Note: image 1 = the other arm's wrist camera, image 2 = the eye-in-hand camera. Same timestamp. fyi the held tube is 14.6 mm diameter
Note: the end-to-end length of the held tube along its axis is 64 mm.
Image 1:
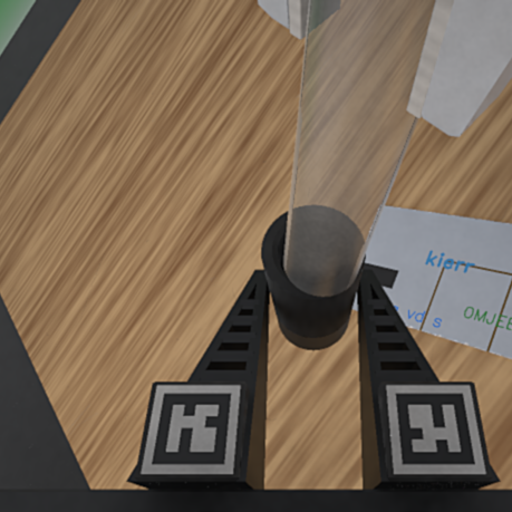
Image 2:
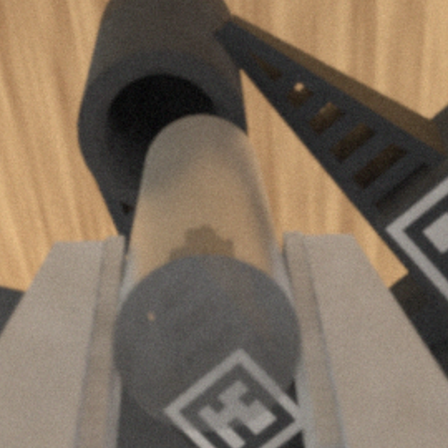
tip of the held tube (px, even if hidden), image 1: (320, 265)
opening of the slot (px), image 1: (313, 249)
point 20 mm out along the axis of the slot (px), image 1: (313, 195)
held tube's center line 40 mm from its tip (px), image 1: (365, 82)
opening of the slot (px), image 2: (162, 134)
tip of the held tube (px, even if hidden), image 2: (202, 171)
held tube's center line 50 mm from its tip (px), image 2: (205, 289)
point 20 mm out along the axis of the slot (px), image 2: (159, 194)
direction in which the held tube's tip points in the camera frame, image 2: [-0.04, -0.34, 0.94]
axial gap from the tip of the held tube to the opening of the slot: 5 mm
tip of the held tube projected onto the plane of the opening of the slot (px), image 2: (201, 158)
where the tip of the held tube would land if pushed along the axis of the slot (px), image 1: (320, 275)
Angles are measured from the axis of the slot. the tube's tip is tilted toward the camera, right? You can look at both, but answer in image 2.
no
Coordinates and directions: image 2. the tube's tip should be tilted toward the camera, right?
yes
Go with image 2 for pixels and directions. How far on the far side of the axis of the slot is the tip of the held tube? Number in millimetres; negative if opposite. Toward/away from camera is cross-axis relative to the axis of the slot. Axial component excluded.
3
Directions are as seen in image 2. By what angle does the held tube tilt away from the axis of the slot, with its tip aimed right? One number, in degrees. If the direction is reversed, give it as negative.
0
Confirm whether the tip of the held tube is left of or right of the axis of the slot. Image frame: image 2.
right
